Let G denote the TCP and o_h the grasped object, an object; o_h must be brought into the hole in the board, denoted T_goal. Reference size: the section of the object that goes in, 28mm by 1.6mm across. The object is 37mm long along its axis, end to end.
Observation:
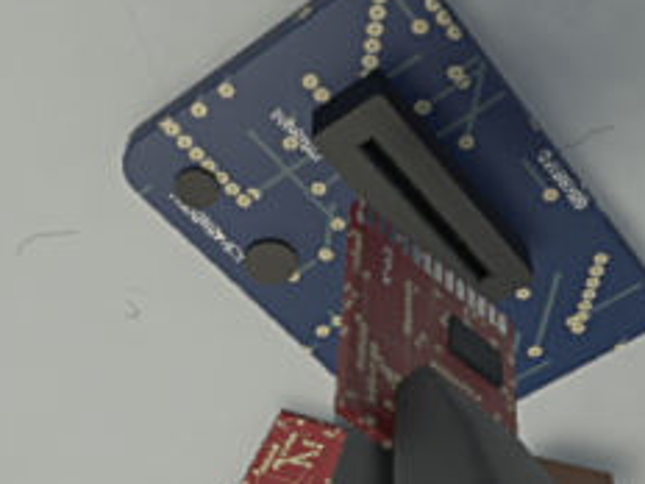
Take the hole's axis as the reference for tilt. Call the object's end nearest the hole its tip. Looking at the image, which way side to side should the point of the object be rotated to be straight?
Left
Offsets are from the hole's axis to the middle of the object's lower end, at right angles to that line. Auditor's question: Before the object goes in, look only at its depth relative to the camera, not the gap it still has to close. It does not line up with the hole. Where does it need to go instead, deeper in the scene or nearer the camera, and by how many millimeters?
Deeper in the scene, 2.1 mm
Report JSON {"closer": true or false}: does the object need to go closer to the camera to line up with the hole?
{"closer": false}
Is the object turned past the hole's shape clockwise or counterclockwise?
counterclockwise
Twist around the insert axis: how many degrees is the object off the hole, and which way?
9°, counterclockwise
